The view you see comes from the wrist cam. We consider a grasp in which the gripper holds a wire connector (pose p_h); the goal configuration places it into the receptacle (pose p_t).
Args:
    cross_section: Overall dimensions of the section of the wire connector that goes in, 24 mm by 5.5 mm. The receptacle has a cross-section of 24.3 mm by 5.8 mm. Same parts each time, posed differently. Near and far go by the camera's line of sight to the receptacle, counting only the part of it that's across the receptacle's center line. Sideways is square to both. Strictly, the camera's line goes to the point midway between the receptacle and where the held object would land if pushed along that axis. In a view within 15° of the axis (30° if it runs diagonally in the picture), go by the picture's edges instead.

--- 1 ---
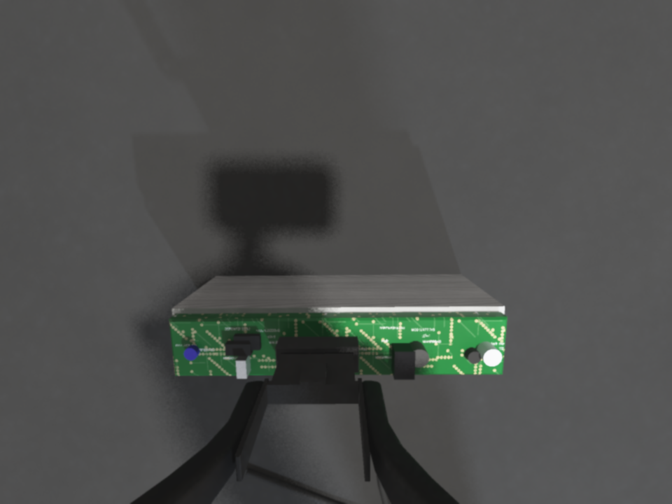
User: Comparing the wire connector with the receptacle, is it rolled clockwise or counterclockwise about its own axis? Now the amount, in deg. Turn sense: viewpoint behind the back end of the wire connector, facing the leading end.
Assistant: 0 degrees
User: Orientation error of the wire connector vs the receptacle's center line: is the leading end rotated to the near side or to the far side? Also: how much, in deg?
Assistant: 0 degrees
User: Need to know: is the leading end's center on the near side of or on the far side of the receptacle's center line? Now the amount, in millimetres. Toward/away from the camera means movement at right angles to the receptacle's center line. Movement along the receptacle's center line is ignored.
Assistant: 0.0 mm
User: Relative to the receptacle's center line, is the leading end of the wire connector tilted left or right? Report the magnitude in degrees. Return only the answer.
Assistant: 0 degrees
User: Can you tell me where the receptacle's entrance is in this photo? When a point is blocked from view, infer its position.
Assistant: [317, 360]

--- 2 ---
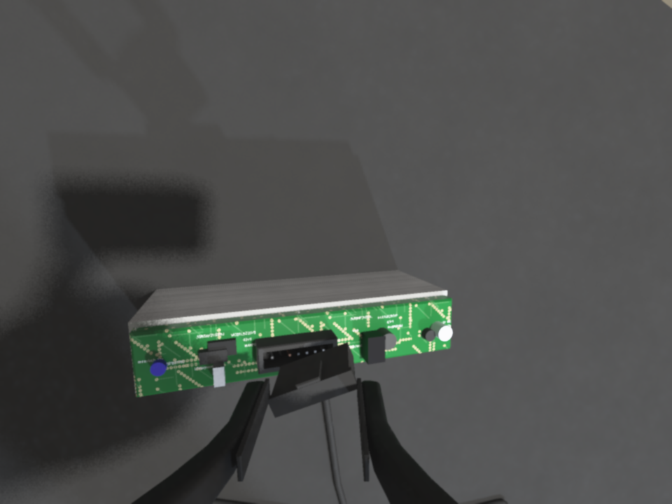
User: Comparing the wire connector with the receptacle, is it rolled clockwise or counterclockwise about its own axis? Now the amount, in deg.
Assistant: 21 degrees counterclockwise
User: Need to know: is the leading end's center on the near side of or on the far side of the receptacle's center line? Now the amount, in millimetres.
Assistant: 2.1 mm to the far side
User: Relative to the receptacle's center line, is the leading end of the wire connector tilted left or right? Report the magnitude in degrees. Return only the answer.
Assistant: 17 degrees right
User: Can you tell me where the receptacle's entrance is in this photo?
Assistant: [299, 355]

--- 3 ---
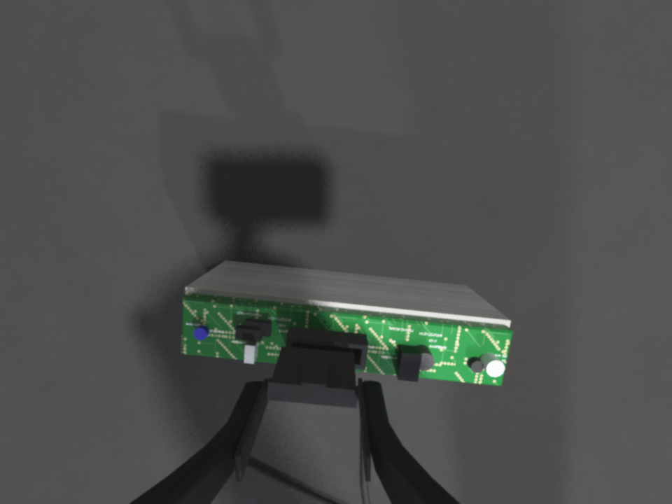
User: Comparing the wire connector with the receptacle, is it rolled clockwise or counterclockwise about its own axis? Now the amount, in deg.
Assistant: 0 degrees
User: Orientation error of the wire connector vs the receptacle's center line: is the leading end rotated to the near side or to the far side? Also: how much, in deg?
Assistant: 6 degrees to the near side
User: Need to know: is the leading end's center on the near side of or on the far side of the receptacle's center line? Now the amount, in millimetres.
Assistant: 0.0 mm
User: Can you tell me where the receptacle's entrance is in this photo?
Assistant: [325, 353]

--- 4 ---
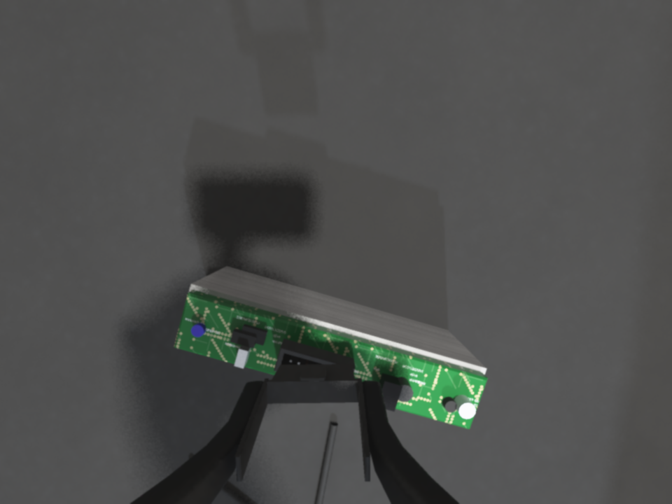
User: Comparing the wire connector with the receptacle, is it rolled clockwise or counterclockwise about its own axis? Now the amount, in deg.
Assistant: 17 degrees counterclockwise
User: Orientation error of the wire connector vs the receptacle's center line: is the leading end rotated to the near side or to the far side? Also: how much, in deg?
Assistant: 9 degrees to the far side
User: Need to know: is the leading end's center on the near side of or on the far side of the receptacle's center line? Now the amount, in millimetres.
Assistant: 2.9 mm to the near side
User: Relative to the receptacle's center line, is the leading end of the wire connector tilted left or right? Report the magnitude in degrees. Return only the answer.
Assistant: 1 degree right
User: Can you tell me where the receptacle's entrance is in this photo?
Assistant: [314, 369]
